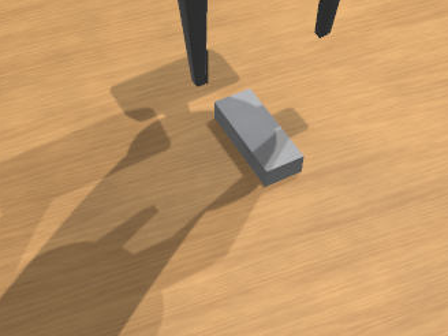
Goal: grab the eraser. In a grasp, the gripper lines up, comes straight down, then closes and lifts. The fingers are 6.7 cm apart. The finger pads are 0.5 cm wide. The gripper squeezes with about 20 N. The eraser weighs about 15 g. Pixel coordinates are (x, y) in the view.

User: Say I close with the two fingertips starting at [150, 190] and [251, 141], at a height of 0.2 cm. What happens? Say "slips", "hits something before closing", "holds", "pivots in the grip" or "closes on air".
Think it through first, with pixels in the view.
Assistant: Way in: a finger hits the eraser at [249, 125].
Answer: hits something before closing
